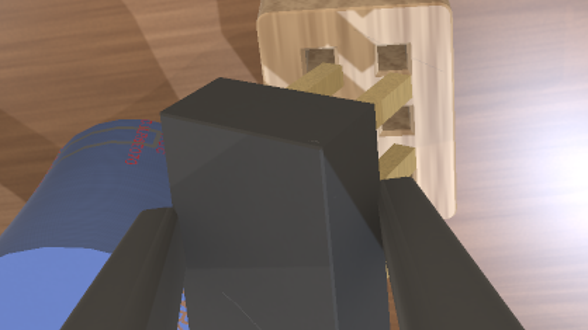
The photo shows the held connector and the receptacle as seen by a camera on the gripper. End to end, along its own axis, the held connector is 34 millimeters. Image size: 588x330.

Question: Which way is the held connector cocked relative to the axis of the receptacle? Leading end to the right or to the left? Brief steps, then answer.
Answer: Leading end at [371, 148]
30 mm back along its center line: [266, 246]
If it were straight, that would be at [379, 292]
The difference has a component of 112.2 px to the left
At about 7.74 px/mm, that's 112.2 / 7.74 = 14.5 mm
Its rear end leans asin(14.5 / 30) = 29° that way, so its leading end points to the right
So: right
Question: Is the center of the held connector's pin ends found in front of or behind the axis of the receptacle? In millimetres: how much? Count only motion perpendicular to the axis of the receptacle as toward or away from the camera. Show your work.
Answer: Leading end at [371, 148], receptacle at [360, 122]
Gap along the axis ≈ 9.1 mm
Pushed straight in, it lands at [369, 116]
Its miss has a component of 5.3 px toward the viewer
Scale that way ≈ 4.9 px/mm
Offset = 5.3 / 4.9 = 1.1 mm
So: in front, 1.1 mm
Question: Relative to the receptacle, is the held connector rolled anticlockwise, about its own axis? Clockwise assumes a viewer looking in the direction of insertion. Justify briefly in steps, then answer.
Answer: Across its leading end, its midline runs from [329, 140] to [416, 158]
Matched to the receptacle, that would run from [329, 138] to [416, 160]
So it's rolled about 3° anticlockwise
So: yes
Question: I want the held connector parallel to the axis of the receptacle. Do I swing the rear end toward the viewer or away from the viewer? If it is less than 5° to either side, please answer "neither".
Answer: away
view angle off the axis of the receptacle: 34°
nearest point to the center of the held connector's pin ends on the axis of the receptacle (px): [362, 154]
